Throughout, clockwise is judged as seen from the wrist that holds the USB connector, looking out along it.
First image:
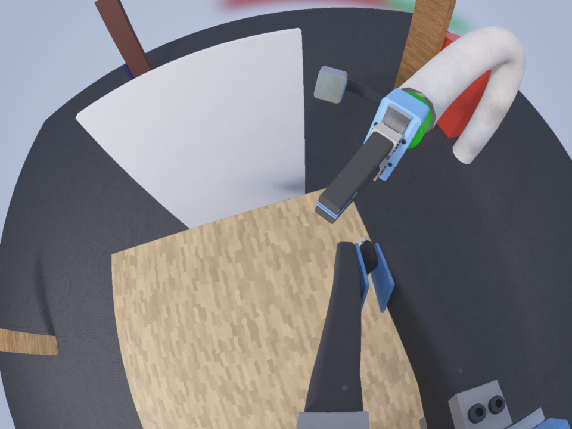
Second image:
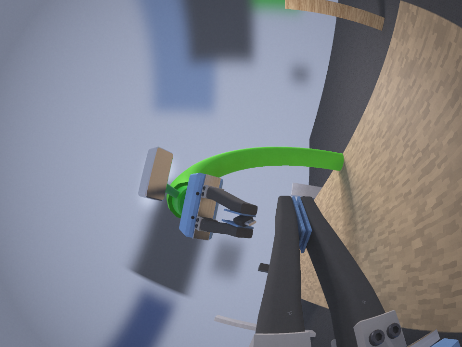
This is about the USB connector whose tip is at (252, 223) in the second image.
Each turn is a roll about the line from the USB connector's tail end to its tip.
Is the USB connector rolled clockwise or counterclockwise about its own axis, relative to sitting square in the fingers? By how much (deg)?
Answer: clockwise, 31.4°
